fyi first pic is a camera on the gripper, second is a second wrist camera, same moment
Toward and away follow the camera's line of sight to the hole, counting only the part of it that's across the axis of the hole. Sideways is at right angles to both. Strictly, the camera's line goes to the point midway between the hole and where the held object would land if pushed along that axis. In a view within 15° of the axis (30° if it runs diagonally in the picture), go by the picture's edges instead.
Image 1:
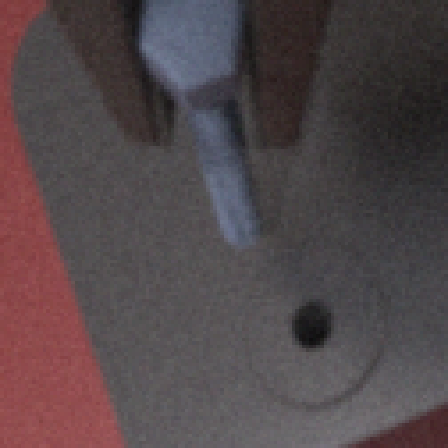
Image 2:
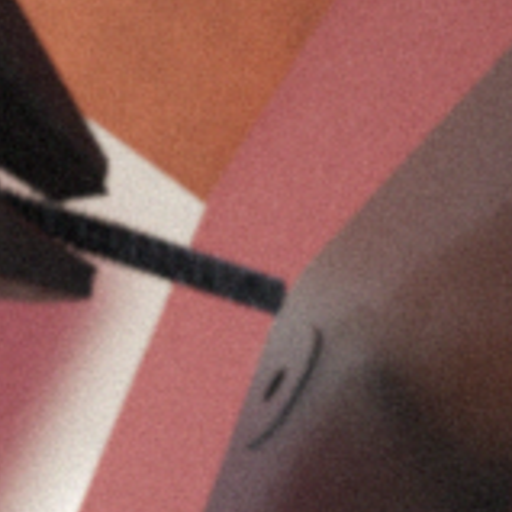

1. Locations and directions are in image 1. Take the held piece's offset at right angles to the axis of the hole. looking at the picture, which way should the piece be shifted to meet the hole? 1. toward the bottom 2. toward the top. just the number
1
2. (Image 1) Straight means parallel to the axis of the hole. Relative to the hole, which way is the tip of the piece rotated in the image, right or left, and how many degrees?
Left, 18 degrees
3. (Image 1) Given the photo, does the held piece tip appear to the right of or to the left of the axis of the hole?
left
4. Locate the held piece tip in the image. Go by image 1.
(242, 226)
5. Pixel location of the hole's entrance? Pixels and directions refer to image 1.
(312, 325)
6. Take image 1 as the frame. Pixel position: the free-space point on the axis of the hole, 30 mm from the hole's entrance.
(205, 224)
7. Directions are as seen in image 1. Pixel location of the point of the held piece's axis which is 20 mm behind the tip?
(219, 133)
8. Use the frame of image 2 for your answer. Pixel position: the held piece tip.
(279, 298)
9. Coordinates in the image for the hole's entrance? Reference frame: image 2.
(274, 384)
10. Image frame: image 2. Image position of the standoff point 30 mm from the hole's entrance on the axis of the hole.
(63, 248)
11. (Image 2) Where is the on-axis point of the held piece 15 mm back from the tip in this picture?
(158, 258)
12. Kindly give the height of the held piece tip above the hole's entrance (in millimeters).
6.7
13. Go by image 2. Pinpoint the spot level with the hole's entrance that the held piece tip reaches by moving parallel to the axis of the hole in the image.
(322, 328)
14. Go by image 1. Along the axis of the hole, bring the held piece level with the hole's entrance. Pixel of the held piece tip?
(263, 248)
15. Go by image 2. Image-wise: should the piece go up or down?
Down
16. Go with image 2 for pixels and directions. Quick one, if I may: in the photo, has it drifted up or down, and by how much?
Up, 9.7 mm
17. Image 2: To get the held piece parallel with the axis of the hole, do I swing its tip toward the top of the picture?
no
